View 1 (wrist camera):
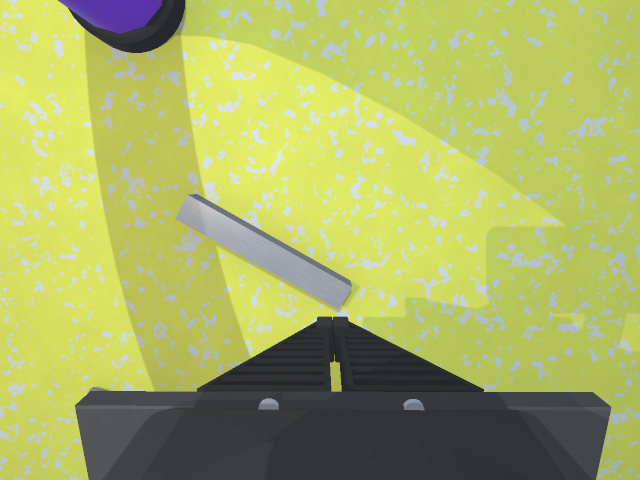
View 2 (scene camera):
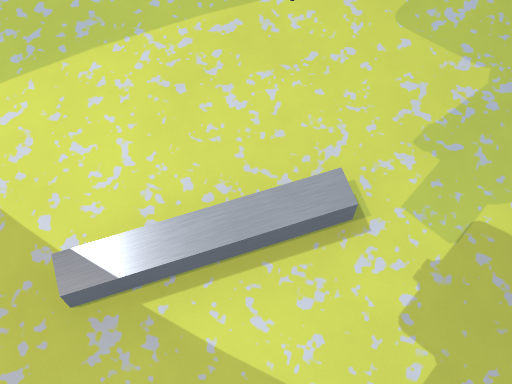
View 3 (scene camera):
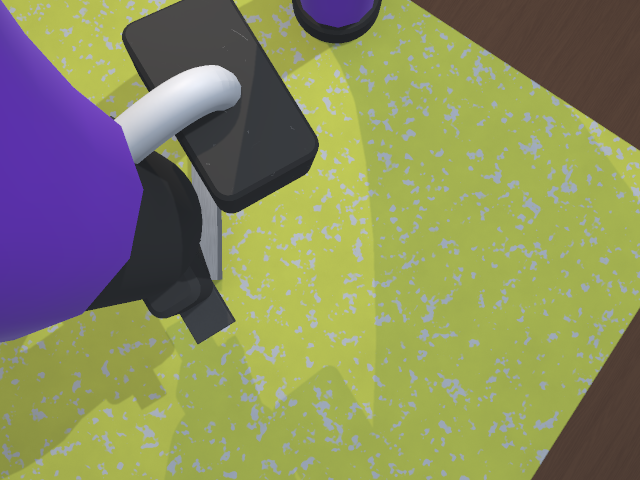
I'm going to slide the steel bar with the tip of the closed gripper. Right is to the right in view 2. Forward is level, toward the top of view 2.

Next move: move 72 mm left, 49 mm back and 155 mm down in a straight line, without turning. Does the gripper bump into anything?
Yes
